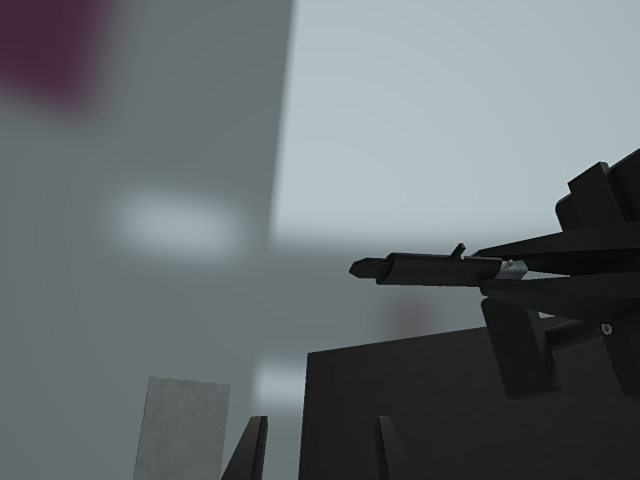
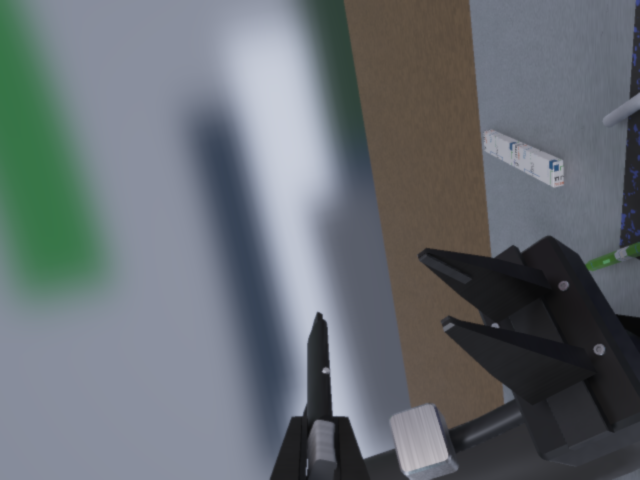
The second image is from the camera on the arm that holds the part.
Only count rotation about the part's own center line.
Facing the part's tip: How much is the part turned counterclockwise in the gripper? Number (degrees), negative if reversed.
16
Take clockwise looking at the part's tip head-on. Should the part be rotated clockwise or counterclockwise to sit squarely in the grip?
Clockwise
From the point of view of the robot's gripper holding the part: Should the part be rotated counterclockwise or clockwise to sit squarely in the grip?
Counterclockwise
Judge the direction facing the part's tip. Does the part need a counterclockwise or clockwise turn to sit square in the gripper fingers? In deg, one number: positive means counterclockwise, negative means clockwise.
-16
